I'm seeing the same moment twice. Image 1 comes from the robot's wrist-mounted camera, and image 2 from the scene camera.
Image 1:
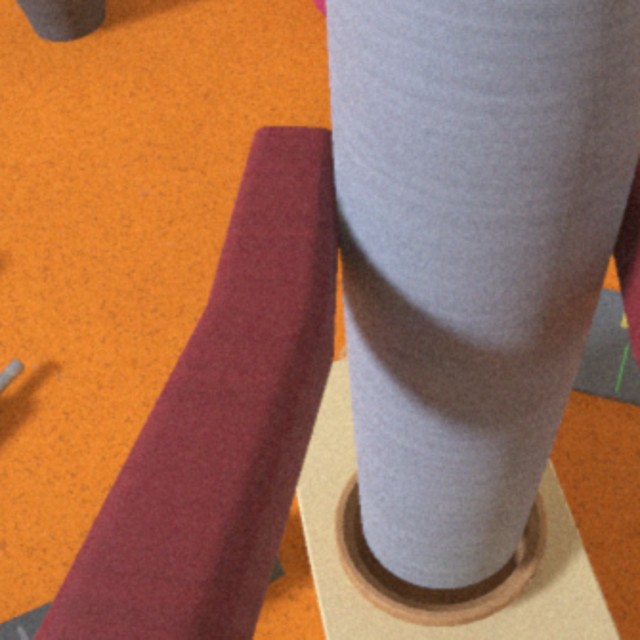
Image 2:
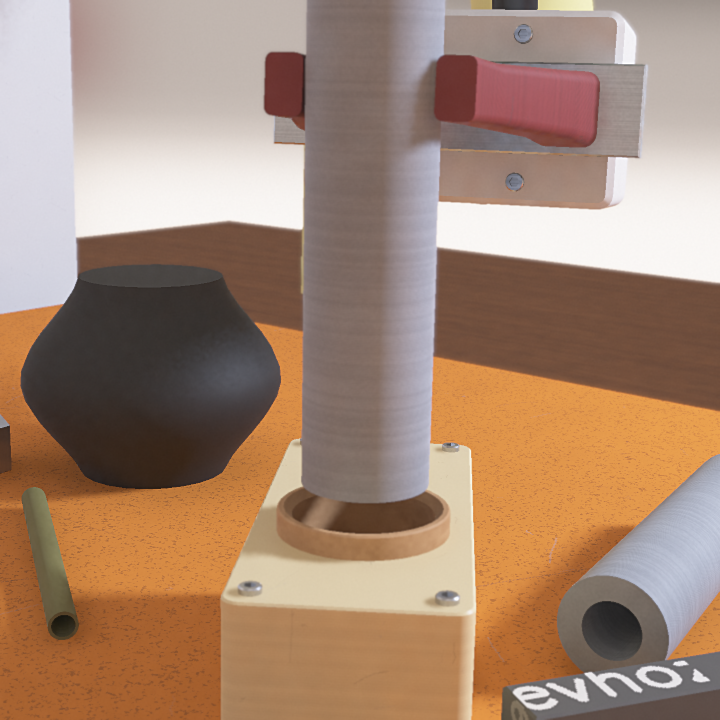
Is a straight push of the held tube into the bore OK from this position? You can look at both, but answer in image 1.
Yes. It's lined up and straight, so push it straight in.

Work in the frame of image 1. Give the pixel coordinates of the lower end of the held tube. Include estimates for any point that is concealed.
[443, 516]

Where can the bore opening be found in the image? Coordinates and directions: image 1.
[441, 523]

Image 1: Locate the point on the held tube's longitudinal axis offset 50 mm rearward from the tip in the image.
[459, 381]

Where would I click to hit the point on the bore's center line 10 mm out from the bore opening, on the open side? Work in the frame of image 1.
[444, 503]

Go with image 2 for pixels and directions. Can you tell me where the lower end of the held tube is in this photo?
[364, 481]

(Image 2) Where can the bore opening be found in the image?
[363, 505]

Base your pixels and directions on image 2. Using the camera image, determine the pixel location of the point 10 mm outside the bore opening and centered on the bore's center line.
[364, 462]

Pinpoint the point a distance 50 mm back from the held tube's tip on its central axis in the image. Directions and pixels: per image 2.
[369, 257]

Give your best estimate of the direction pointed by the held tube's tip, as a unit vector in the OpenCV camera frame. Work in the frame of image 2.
[-0.02, 0.97, 0.22]

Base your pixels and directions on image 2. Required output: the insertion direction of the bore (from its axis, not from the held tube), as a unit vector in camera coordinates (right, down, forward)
[-0.02, 0.97, 0.22]

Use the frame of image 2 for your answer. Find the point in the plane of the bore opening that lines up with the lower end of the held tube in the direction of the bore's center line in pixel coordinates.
[364, 504]

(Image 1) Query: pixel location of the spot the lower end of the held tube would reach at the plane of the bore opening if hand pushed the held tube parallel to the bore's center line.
[442, 526]
